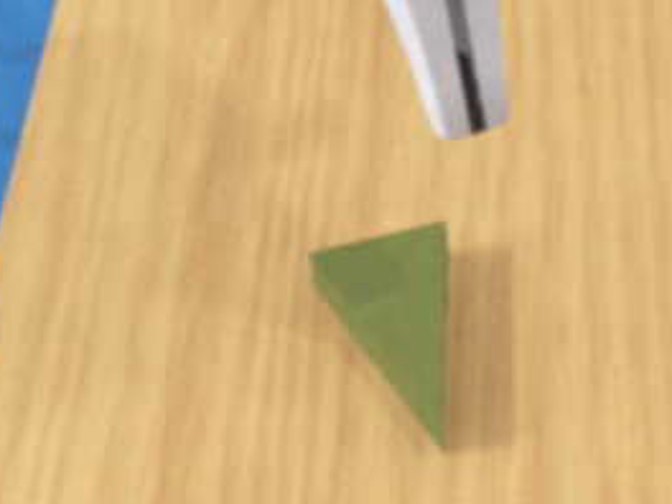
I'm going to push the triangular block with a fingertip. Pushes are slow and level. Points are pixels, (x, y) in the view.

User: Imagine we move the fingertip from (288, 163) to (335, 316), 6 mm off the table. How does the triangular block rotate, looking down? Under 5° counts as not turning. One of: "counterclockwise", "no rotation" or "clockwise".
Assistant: counterclockwise

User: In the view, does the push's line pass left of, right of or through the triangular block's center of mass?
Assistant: Left of it

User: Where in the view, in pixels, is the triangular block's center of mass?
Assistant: (399, 311)
